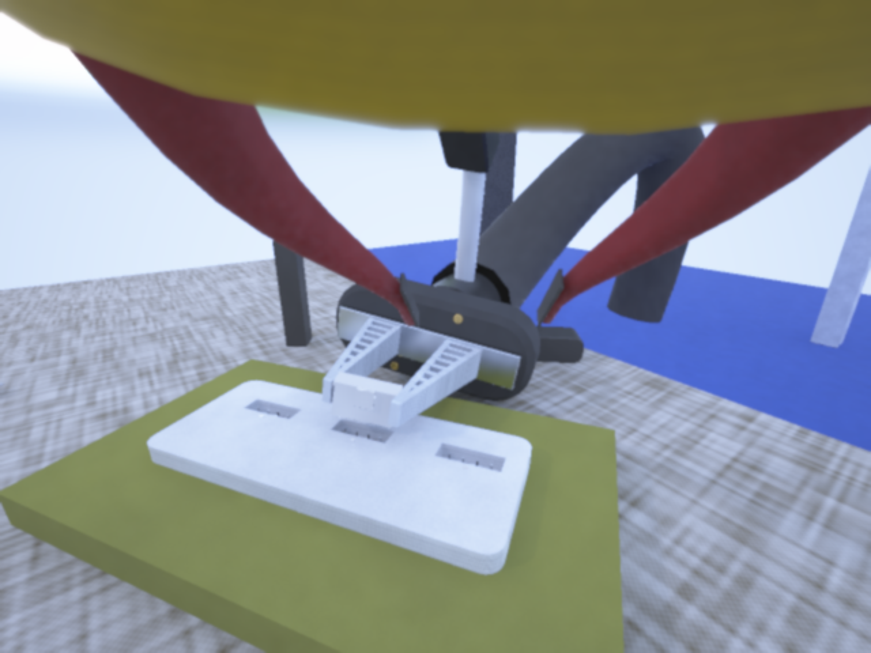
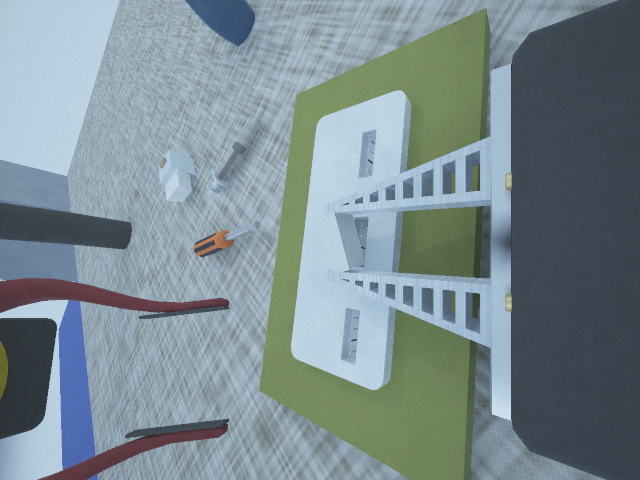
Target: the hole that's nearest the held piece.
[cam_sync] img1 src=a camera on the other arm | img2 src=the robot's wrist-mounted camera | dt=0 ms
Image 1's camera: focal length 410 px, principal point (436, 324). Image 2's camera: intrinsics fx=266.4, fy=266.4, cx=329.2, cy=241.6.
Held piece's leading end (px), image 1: (363, 416)
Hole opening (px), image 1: (362, 430)
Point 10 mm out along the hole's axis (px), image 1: (360, 411)
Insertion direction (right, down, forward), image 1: [0.00, 0.94, 0.35]
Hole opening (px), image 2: (359, 241)
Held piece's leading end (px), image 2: (352, 240)
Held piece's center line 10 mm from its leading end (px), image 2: (342, 241)
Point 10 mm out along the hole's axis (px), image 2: (349, 238)
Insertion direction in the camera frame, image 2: [0.61, 0.15, 0.78]
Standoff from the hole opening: 7 mm
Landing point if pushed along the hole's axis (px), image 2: (359, 242)
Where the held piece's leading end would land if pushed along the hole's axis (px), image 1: (364, 430)
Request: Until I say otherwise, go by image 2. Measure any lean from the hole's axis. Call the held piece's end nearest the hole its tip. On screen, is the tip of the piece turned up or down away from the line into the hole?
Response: up
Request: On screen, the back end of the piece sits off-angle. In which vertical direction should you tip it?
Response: Up
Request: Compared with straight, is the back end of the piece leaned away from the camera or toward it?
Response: Toward the camera
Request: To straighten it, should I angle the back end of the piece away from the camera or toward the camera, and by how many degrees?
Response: Away from the camera, 5 degrees
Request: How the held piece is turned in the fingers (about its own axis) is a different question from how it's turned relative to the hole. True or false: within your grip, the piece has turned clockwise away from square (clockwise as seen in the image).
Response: False
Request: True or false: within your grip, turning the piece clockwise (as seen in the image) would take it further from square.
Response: False
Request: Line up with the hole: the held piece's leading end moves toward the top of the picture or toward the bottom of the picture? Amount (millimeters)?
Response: 1 mm up
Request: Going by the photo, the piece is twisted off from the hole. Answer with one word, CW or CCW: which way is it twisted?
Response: CCW
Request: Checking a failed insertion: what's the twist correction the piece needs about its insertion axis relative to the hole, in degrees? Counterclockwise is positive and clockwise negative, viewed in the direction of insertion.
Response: -17°
